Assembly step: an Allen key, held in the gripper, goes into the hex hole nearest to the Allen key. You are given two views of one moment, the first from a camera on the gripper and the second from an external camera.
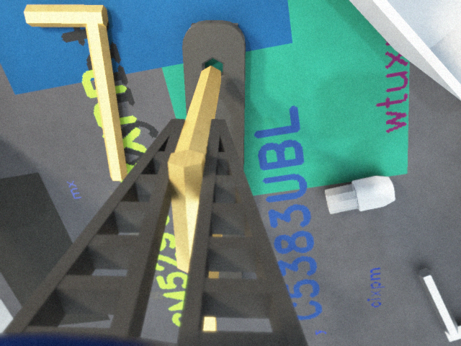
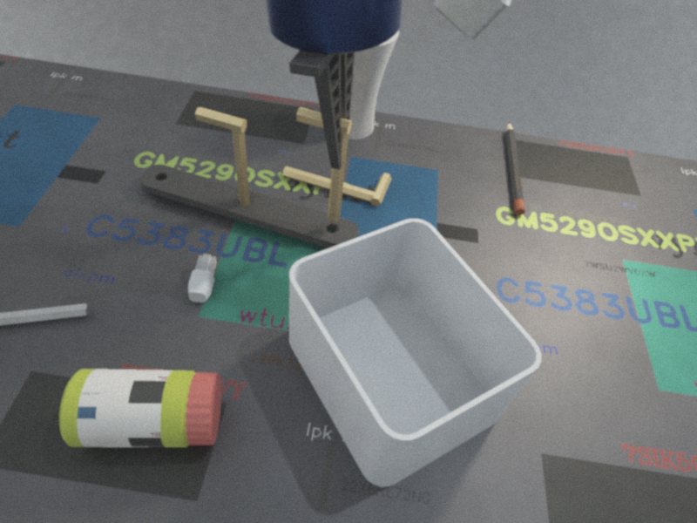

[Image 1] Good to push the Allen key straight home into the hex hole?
Yes. It's lined up and straight, so push it straight in.
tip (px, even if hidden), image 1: x=211, y=76
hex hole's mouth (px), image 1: x=213, y=69
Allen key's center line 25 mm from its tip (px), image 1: x=206, y=96
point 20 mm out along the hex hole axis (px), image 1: x=209, y=83
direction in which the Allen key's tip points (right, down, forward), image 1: [0.03, -0.49, 0.87]
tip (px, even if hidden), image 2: x=333, y=218
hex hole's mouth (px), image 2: x=332, y=227
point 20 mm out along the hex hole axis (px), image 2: x=334, y=209
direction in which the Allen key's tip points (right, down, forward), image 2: [-0.09, 0.63, 0.77]
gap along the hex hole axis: 10 mm
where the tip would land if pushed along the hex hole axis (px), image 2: x=332, y=228
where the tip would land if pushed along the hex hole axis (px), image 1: x=213, y=69

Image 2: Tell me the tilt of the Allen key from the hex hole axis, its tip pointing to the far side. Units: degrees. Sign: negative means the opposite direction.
0.1
